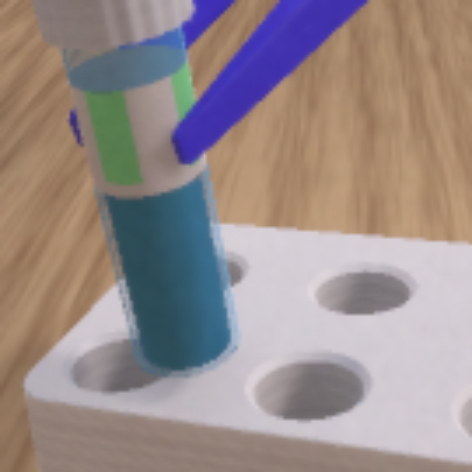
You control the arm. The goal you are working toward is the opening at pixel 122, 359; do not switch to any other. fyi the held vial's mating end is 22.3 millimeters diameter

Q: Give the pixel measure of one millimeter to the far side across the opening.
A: 2.3
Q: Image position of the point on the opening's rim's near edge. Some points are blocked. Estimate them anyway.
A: [124, 387]
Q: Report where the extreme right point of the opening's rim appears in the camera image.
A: [173, 351]
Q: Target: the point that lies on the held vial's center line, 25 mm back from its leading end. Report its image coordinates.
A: [166, 246]
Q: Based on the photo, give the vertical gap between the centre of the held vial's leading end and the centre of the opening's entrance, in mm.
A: 6.5
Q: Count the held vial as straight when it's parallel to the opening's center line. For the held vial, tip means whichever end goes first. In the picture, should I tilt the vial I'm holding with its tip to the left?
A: Yes
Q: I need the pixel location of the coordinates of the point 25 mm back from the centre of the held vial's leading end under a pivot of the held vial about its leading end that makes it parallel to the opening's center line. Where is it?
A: [175, 241]
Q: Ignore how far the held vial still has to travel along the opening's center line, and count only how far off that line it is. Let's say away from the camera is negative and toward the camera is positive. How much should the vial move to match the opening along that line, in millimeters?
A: -10.4 mm
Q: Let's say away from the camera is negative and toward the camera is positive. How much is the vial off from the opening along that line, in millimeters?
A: +10.4 mm
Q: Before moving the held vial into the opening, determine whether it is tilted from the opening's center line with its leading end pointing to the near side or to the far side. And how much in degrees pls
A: 4° to the far side
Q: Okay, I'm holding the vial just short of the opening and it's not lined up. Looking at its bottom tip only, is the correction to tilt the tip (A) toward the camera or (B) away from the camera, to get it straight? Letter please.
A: A
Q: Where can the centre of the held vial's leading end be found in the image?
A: [188, 348]
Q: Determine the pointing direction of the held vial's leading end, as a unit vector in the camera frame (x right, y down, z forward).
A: [0.15, 0.88, 0.45]
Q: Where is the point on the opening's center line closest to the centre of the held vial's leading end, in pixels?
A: [118, 333]
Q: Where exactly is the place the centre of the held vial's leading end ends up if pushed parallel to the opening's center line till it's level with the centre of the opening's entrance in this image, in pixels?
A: [191, 374]
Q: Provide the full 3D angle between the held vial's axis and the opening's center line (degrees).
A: 6
